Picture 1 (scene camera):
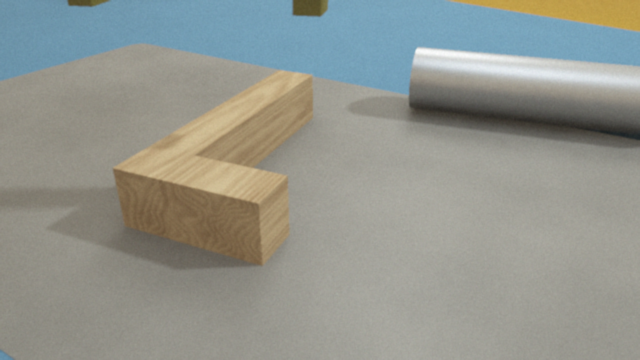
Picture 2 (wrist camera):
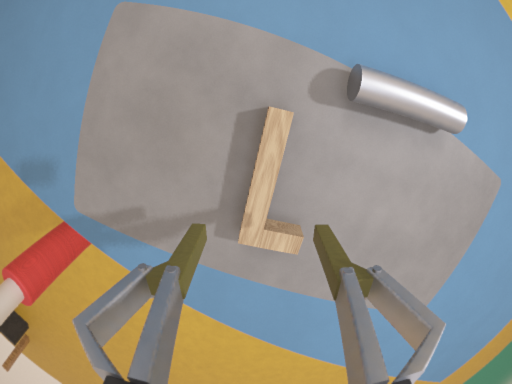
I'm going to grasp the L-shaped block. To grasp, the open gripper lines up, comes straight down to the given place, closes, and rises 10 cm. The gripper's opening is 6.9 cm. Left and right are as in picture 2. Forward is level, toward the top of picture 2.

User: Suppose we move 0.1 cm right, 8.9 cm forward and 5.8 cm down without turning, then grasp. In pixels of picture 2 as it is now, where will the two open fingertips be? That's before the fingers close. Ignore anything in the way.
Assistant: [217, 92] and [306, 93]

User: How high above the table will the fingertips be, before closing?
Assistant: 0.9 cm

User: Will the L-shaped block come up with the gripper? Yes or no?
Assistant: No

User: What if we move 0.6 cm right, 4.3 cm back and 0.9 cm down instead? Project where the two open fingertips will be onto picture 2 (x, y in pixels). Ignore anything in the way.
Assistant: [221, 274] and [312, 275]

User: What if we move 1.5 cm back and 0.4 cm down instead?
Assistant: [209, 249] and [310, 250]

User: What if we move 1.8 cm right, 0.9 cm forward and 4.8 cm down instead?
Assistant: [239, 193] and [324, 194]

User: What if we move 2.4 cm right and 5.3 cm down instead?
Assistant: [247, 202] and [328, 202]

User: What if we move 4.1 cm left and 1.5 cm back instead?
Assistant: [153, 248] and [250, 252]

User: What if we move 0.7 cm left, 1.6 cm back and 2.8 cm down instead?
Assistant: [207, 232] and [296, 233]
